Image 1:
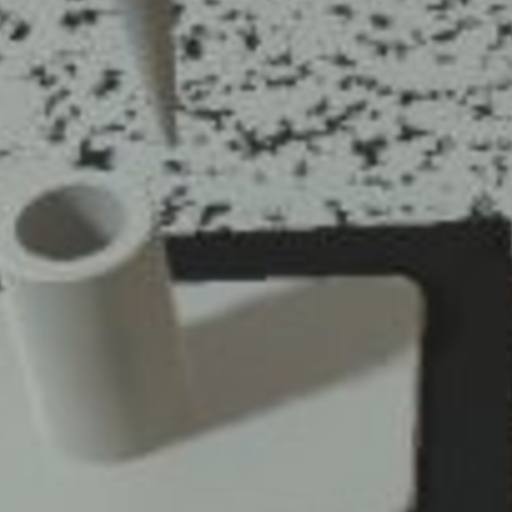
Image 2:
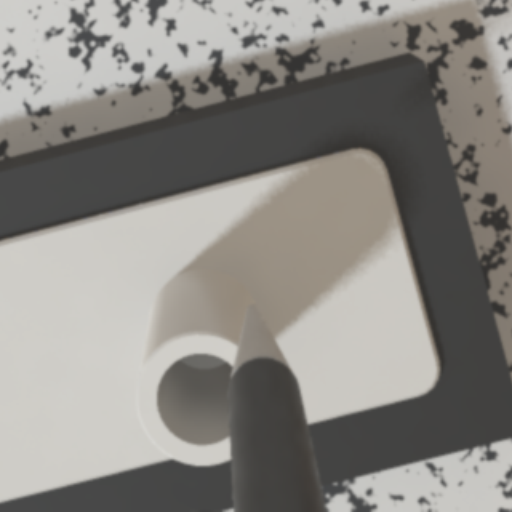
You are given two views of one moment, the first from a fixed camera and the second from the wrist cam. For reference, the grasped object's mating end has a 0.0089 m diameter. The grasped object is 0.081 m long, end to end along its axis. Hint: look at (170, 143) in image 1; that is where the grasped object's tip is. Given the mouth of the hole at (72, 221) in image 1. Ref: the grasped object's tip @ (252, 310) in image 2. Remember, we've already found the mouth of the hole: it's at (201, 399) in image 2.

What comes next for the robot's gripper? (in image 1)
Move the grasped object 14 mm left and 9 mm to the near side. Then push it straight in.
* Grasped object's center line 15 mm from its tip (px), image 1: (153, 50)
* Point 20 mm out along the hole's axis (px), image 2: (199, 459)
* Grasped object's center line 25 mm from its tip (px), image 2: (261, 373)
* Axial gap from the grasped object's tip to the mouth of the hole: 2 mm
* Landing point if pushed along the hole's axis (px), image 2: (252, 305)
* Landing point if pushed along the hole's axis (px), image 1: (172, 154)

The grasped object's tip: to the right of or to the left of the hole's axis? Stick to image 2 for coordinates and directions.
Right

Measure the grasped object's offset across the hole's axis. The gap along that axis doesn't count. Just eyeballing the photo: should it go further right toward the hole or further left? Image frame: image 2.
It should go further left.
